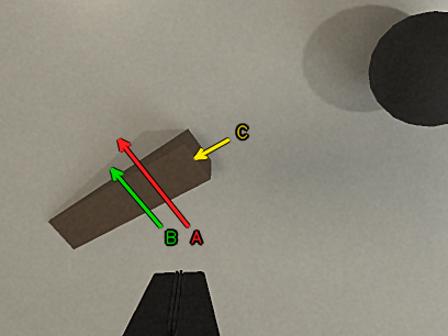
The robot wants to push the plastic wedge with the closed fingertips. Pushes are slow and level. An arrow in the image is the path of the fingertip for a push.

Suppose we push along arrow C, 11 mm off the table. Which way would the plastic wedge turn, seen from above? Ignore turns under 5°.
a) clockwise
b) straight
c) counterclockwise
b
